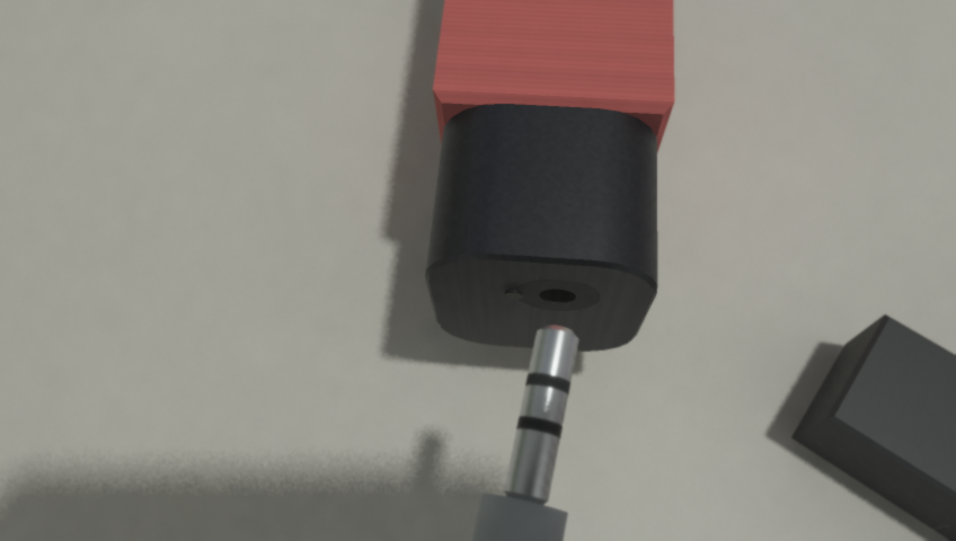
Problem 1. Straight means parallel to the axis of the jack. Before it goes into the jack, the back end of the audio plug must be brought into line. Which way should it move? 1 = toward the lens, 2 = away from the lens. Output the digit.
1
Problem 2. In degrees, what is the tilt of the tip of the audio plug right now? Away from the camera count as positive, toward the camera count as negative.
-3°
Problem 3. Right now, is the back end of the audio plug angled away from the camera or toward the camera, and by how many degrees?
Away from the camera, 3 degrees
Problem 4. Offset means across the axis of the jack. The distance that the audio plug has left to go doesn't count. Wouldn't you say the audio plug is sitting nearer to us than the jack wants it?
Yes
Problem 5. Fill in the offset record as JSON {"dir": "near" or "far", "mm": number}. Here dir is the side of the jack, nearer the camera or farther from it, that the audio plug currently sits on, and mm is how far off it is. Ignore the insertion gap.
{"dir": "near", "mm": 19.7}
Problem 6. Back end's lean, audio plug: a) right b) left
b
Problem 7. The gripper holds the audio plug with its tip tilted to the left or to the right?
The tip is tilted to the right.
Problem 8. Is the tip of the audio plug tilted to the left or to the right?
The tip is tilted to the right.
